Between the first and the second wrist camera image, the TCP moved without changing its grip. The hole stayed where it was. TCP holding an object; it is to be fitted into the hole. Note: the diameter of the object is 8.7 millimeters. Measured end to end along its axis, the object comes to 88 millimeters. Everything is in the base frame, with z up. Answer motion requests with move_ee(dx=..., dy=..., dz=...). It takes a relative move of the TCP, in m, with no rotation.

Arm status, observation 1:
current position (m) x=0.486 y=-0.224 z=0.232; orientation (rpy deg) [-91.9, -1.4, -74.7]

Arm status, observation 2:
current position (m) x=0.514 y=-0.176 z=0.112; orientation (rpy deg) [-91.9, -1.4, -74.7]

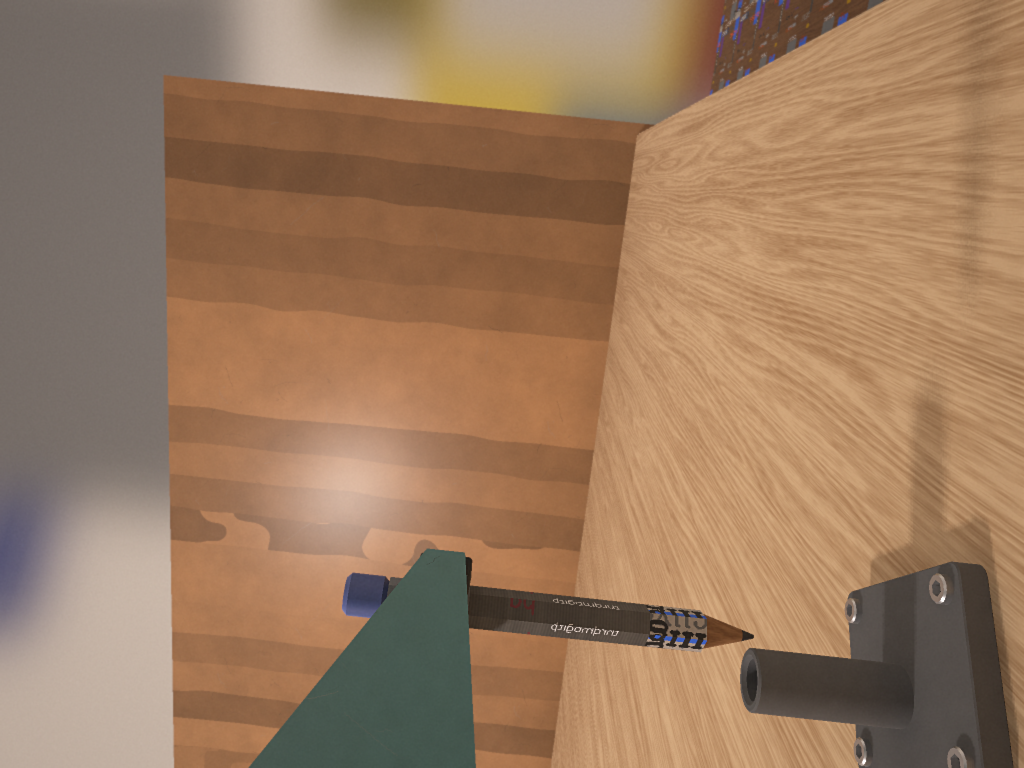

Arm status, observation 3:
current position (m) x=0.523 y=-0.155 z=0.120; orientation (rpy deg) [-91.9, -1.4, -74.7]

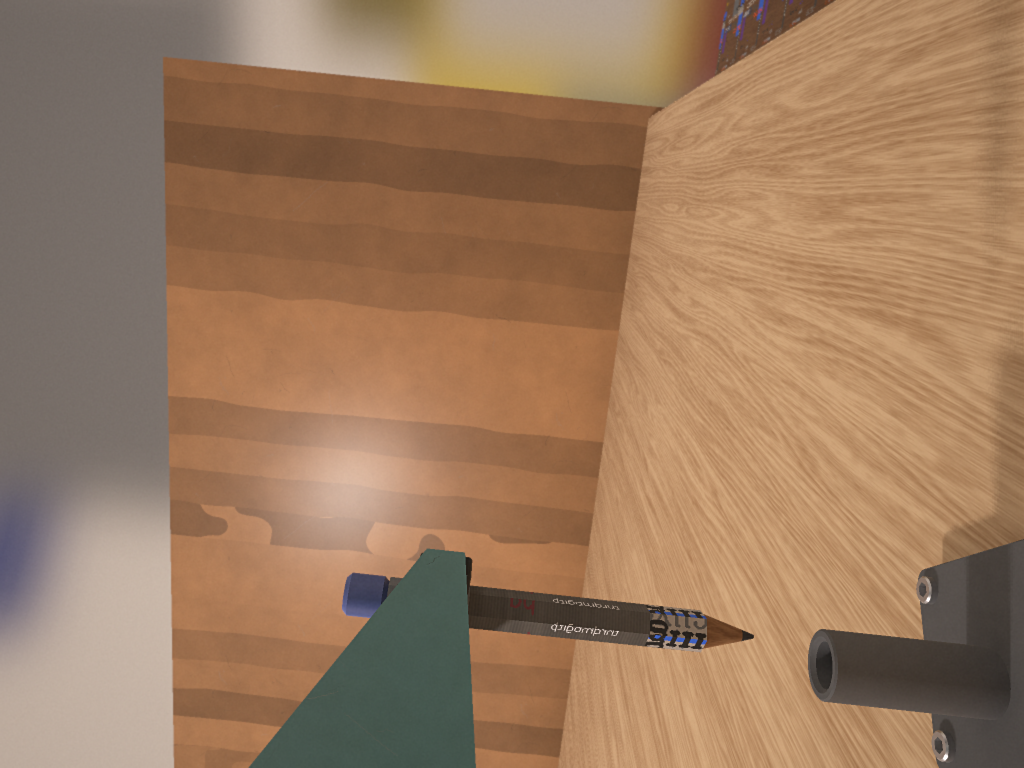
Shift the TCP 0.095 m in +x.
move_ee(dx=0.095, dy=0.000, dz=0.000)

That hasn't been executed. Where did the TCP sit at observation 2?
x=0.514 y=-0.176 z=0.112

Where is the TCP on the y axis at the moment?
-0.155
